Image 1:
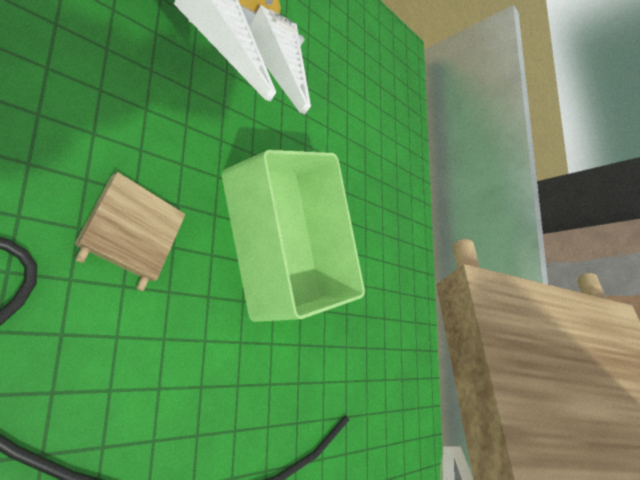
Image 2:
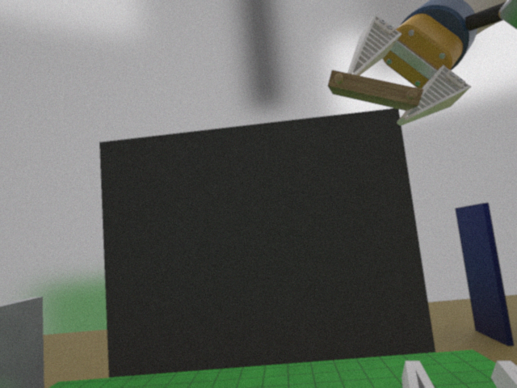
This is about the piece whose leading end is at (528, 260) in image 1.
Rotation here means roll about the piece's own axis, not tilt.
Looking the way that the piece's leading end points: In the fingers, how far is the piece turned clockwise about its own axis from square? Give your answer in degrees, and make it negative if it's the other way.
25
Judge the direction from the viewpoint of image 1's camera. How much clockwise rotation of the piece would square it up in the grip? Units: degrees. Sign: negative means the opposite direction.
-25
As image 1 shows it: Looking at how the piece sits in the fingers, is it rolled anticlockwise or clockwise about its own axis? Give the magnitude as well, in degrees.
25 degrees clockwise
